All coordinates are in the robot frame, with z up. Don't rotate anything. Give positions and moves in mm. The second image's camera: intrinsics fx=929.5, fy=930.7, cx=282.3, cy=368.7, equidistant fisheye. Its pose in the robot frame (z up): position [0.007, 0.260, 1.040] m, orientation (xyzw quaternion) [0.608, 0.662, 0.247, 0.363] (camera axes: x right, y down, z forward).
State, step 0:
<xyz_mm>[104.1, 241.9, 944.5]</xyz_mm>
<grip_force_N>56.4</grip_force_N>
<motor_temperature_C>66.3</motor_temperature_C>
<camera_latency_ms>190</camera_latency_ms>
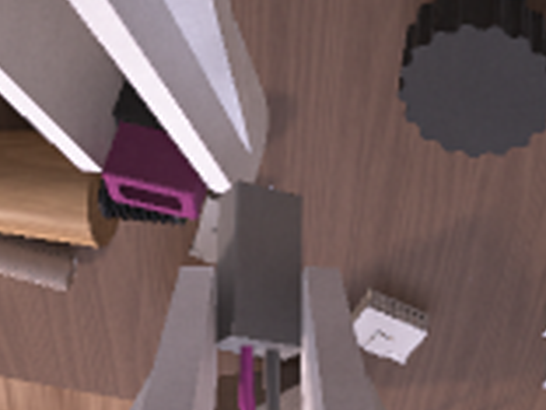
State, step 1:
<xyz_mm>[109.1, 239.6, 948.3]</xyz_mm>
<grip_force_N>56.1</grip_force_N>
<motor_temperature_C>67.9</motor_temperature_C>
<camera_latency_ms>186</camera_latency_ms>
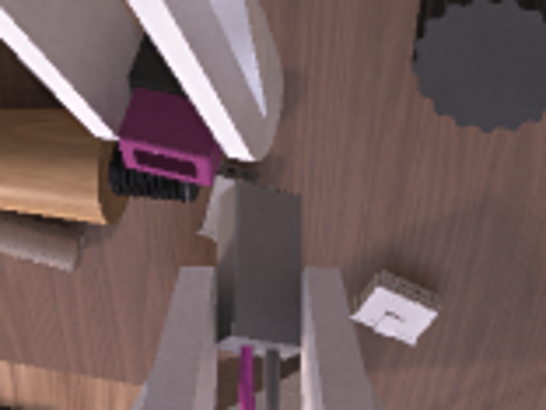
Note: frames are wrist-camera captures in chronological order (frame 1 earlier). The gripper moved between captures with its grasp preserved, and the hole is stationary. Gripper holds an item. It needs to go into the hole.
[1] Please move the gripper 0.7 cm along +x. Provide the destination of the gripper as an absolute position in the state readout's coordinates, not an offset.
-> [116.1, 239.6, 948.3]
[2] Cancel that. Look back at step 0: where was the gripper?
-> [104.1, 241.9, 944.5]
